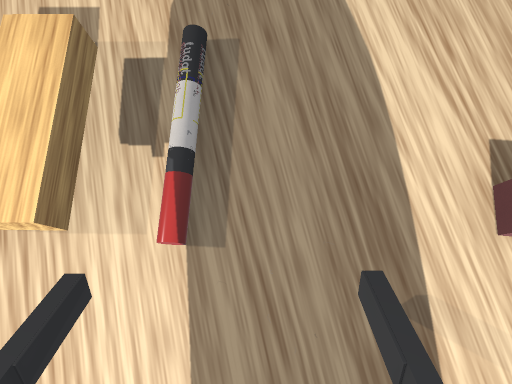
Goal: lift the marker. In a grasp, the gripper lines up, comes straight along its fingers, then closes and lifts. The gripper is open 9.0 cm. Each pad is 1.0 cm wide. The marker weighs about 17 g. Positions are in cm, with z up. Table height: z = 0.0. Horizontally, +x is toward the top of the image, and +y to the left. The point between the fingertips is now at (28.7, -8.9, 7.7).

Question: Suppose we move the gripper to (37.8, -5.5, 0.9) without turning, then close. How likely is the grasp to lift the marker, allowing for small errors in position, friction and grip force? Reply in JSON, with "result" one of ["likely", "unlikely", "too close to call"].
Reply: {"result": "likely"}

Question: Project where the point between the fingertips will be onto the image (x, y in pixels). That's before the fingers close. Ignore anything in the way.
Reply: (185, 125)

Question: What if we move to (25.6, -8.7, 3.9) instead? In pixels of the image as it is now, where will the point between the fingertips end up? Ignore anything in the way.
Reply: (226, 356)

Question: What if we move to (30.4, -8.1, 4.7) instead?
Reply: (214, 241)

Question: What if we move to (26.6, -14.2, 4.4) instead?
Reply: (360, 333)

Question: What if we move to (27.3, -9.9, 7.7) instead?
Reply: (254, 327)

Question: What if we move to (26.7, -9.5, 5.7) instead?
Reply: (245, 337)

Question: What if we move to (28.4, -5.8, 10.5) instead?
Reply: (85, 298)

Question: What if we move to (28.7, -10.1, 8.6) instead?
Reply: (258, 284)
